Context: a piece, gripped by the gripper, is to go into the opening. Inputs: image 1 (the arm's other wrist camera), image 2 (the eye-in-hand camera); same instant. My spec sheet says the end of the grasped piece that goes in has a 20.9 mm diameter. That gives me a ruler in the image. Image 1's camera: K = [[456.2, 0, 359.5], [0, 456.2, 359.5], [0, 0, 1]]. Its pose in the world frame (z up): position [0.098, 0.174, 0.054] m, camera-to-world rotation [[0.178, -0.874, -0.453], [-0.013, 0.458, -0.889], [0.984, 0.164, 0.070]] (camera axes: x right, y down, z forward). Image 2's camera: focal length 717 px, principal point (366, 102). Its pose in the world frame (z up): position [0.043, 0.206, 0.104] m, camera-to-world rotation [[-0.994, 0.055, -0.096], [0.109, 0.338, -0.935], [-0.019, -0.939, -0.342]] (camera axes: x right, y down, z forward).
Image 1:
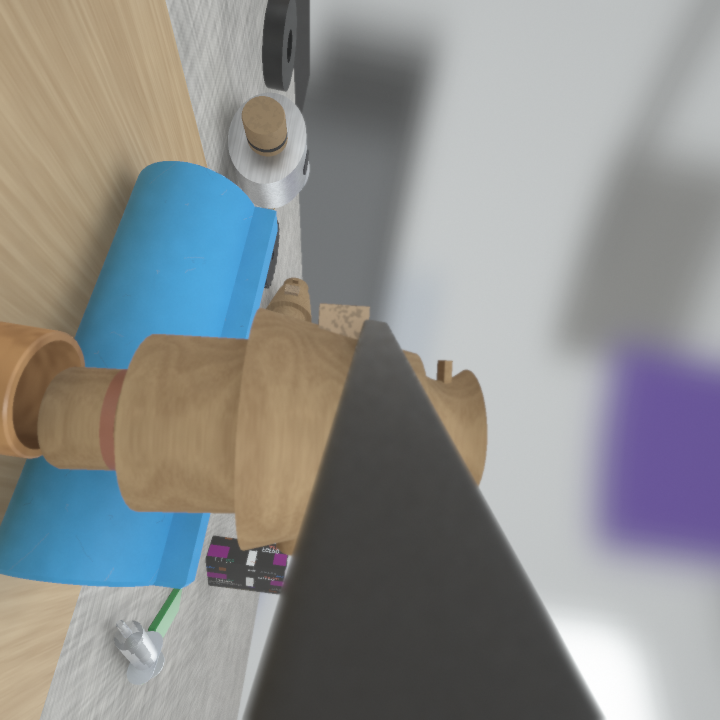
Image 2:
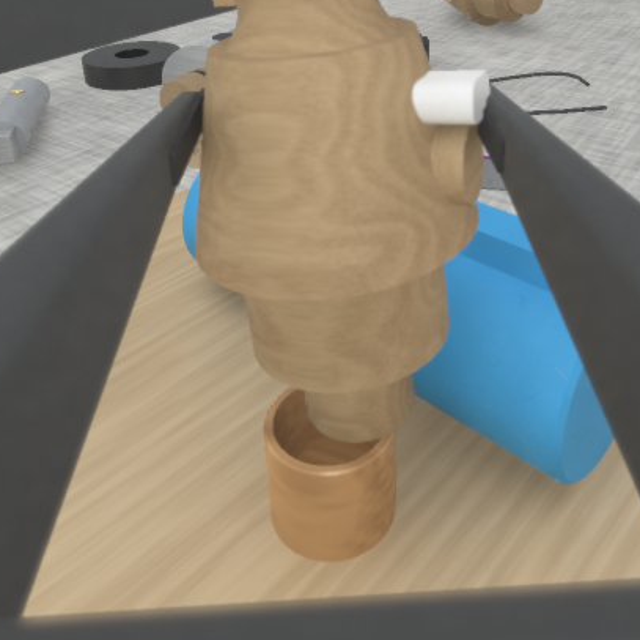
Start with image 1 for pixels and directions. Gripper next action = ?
Tilt the piece's rear end 7° toward the bottom of the picture, pivoting on its tip. Move the piece 4.0 mm toward the top of the picture and 5.2 mm toward the viewer. Then slide it straight in.
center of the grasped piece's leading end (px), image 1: (66, 416)
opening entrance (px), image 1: (51, 394)
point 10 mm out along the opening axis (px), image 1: (103, 402)
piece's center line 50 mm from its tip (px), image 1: (309, 426)
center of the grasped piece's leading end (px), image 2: (361, 404)
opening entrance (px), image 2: (329, 419)
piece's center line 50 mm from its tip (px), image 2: (329, 162)
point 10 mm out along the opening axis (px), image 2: (327, 376)
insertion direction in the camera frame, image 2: [0.02, 0.94, 0.34]
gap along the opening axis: 1.3 mm
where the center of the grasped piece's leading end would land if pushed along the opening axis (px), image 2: (361, 409)
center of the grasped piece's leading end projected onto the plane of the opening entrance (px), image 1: (60, 416)
